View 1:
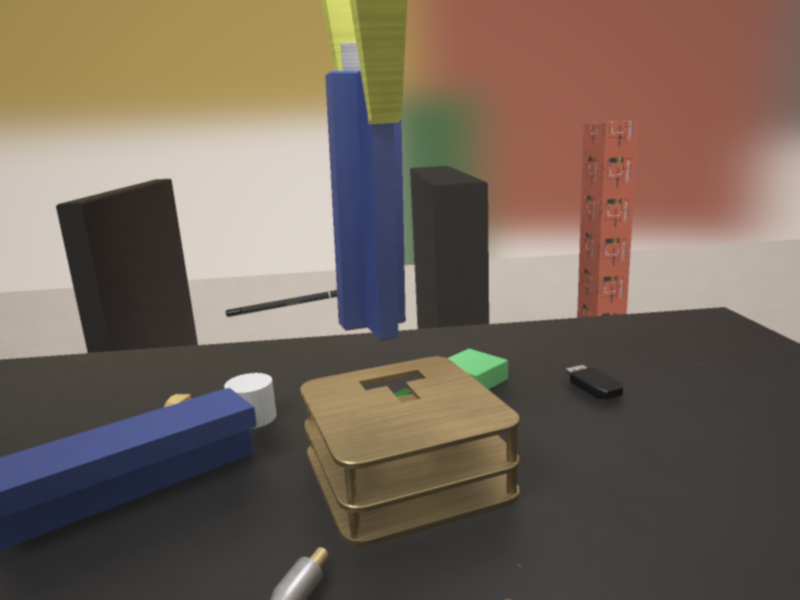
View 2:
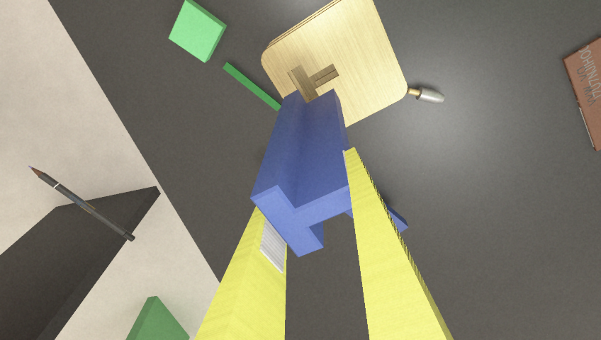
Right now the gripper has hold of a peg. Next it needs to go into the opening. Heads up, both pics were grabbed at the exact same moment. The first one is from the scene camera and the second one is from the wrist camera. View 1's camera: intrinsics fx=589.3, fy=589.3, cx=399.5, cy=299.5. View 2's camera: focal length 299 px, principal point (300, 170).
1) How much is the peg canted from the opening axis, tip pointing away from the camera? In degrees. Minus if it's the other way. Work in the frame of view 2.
2
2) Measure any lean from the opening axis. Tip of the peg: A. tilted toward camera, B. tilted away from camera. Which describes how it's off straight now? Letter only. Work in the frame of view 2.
B
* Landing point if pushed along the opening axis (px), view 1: (382, 386)
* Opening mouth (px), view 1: (399, 387)
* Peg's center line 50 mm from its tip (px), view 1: (375, 234)
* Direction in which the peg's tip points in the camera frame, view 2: [0.05, -0.50, 0.86]
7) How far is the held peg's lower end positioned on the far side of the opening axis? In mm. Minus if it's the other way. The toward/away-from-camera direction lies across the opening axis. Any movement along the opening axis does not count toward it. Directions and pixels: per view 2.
9
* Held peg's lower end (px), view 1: (378, 330)
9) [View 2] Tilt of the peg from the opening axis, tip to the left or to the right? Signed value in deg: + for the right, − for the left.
1
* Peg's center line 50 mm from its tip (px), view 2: (315, 132)
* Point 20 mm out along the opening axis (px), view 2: (317, 87)
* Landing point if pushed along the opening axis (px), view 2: (315, 92)
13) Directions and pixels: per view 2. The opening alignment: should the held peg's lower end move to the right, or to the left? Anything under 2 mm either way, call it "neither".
neither
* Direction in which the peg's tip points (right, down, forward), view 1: [0.02, 0.96, 0.27]
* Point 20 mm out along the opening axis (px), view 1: (397, 352)
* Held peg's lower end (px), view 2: (316, 105)
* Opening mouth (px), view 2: (316, 80)
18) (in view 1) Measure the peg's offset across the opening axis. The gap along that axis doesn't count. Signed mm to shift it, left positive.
-9 mm
